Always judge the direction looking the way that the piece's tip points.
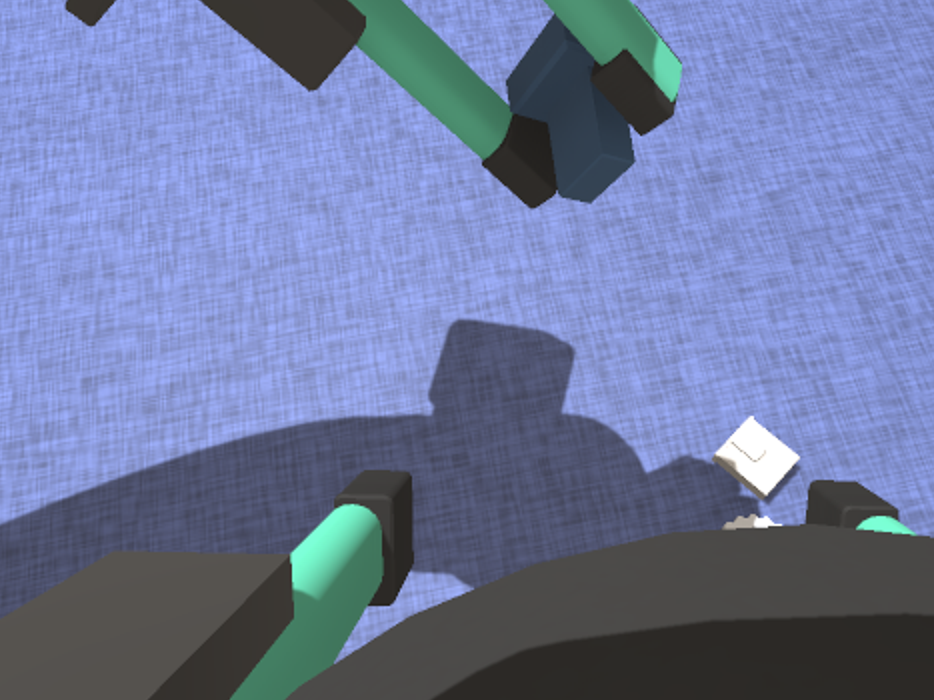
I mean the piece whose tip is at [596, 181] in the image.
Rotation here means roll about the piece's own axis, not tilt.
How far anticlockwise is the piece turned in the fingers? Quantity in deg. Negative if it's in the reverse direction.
-13.0
